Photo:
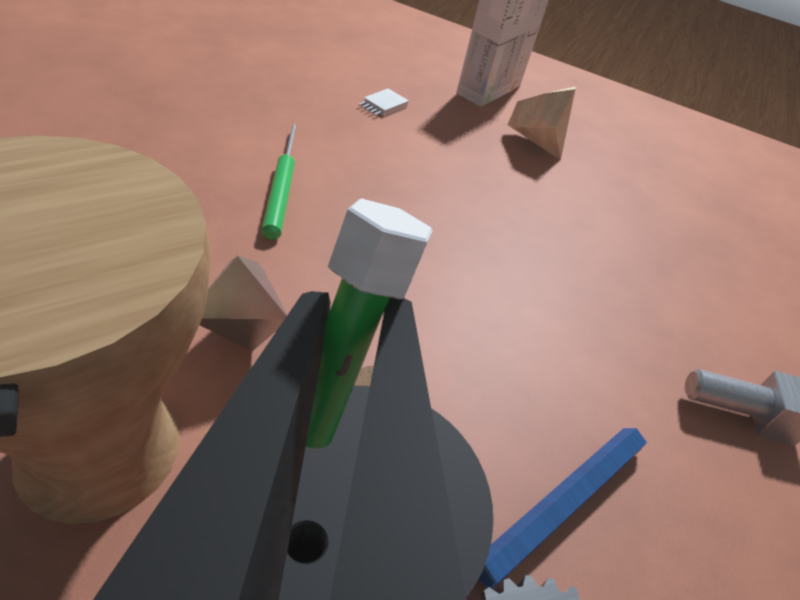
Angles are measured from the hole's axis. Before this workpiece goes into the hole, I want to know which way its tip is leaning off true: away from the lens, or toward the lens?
Toward the lens

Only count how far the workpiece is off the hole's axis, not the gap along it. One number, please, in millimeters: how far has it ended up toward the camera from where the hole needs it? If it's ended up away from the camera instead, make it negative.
-7.1 mm

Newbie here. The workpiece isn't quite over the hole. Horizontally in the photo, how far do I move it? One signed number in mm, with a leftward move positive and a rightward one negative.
-2.1 mm

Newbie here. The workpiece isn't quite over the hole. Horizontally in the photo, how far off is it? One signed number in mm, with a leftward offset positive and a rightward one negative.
+2.1 mm

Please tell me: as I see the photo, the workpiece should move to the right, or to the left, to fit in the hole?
To the right

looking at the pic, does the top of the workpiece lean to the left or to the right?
right

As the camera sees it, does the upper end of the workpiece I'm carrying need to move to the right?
No

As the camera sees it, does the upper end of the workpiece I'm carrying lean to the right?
Yes
